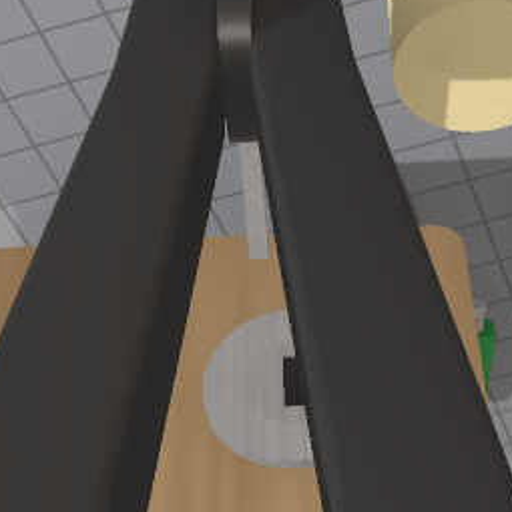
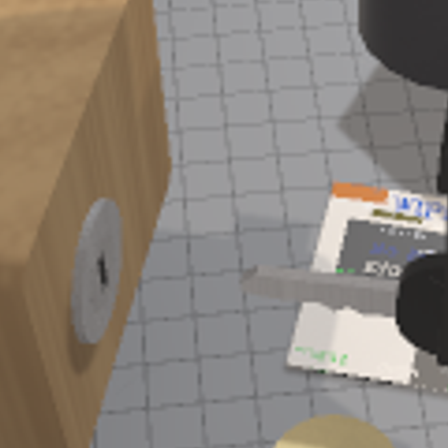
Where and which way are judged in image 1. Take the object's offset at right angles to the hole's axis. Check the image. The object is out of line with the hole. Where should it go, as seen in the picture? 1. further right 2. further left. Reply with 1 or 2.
1

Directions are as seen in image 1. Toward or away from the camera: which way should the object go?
Toward the camera

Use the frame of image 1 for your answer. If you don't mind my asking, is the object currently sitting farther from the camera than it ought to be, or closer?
farther

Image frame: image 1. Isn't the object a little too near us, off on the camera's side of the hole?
No
